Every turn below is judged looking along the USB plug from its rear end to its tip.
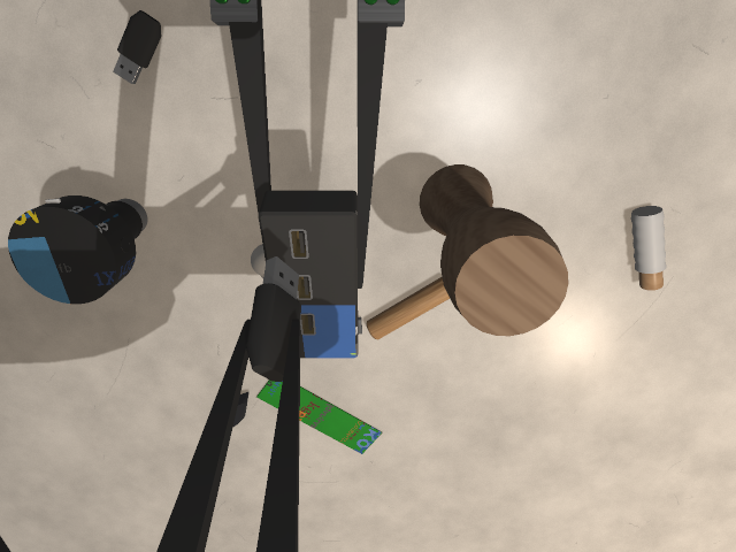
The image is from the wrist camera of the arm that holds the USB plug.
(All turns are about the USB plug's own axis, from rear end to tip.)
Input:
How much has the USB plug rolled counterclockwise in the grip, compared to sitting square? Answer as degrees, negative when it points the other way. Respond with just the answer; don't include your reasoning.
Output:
32
